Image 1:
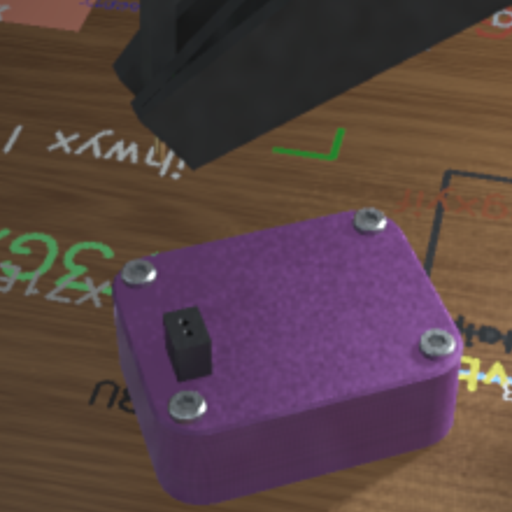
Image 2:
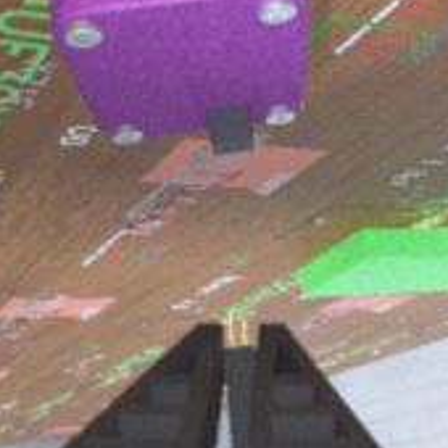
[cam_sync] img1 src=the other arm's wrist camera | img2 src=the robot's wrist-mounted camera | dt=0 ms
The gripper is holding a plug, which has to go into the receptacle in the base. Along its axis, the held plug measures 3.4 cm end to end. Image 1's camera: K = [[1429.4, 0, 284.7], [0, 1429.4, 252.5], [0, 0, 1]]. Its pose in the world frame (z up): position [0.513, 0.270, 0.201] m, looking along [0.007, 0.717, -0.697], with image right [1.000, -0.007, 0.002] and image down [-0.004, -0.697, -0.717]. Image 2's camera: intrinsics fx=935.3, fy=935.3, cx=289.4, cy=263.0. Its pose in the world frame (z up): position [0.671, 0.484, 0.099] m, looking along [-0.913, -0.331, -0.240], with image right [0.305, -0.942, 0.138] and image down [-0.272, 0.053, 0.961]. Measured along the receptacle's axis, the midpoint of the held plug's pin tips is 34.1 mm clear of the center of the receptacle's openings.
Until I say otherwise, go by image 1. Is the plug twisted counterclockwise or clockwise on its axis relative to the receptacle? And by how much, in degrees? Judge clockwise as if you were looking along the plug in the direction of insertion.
Can't tell exactly from this view: probably between 26° clockwise and 9° counterclockwise. I'd look again from closer, or from another side.
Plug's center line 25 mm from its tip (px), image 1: (157, 12)
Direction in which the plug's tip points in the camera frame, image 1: [-0.05, 0.75, 0.66]

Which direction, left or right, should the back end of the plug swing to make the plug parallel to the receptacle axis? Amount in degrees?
Left, 3°

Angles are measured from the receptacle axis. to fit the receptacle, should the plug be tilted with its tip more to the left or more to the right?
right
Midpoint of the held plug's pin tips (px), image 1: (158, 156)
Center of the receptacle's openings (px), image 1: (186, 327)

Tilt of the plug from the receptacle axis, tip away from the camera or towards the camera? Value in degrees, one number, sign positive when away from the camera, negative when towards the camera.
-3

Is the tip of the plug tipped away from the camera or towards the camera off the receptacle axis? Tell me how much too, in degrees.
Towards, 3°

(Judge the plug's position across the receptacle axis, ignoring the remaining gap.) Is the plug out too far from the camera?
Yes

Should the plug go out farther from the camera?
No
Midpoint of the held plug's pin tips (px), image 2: (235, 312)

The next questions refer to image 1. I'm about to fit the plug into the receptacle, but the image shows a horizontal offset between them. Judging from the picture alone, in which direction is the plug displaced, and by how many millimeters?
Left, 2 mm.

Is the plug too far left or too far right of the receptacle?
left
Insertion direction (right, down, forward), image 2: [-0.14, -0.96, 0.24]
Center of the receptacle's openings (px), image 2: (233, 147)
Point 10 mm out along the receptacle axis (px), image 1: (183, 284)
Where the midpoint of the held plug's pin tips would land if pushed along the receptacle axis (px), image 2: (215, 153)
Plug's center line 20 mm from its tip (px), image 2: (244, 413)
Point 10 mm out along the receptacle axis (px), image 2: (239, 193)
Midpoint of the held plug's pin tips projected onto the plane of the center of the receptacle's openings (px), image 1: (171, 313)

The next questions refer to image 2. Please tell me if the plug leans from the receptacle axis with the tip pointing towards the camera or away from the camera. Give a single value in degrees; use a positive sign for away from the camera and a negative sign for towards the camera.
3

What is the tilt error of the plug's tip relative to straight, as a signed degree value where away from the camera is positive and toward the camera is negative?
+3°
